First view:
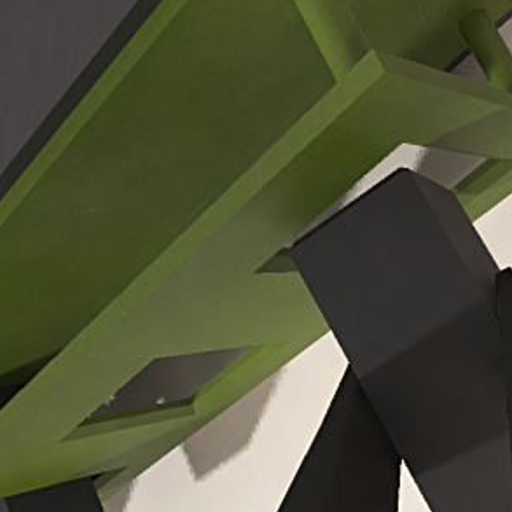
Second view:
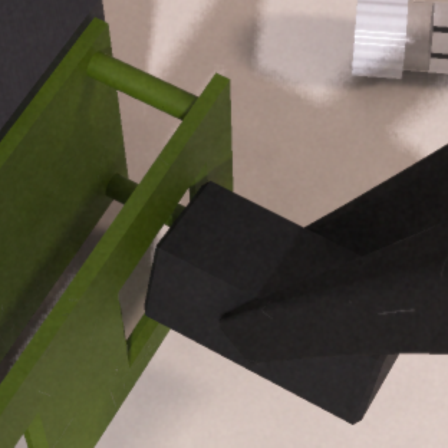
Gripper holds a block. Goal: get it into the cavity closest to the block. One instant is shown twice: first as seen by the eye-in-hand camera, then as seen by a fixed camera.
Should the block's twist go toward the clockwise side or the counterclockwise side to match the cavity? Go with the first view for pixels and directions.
counterclockwise

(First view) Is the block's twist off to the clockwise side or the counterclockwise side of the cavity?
clockwise

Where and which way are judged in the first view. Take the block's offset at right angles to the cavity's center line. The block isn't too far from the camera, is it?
No, it isn't.

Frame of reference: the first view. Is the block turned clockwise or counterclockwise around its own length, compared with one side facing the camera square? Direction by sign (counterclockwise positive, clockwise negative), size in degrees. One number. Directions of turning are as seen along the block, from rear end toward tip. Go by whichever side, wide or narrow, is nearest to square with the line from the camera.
16

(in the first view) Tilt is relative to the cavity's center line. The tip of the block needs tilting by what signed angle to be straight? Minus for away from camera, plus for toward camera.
-2°
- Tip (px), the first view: [371, 214]
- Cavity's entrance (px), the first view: [392, 215]
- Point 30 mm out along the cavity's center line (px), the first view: [492, 404]
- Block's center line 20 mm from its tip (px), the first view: [446, 343]
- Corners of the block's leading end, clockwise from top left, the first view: [294, 242], [399, 167], [441, 188], [348, 253]
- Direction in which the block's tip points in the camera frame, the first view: [-0.49, -0.85, 0.19]
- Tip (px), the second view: [173, 245]
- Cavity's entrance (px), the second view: [167, 266]
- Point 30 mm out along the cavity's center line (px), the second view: [316, 341]
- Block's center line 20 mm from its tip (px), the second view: [273, 297]
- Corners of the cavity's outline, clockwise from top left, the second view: [201, 175], [205, 245], [134, 355], [124, 289]
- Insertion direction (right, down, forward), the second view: [-0.86, -0.40, 0.30]
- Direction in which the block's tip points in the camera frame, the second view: [-0.87, -0.42, 0.25]
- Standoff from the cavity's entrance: 1 mm
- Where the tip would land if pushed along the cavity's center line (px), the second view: [168, 243]
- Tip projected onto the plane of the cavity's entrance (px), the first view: [368, 208]
